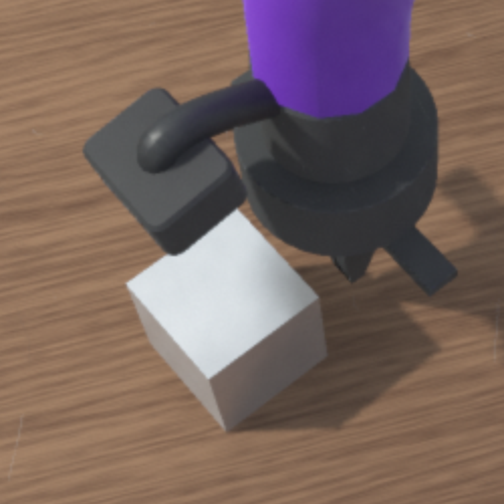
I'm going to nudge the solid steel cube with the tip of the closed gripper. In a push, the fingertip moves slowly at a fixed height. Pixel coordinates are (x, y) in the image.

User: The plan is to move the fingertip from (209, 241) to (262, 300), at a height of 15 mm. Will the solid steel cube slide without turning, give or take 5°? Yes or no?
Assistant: No
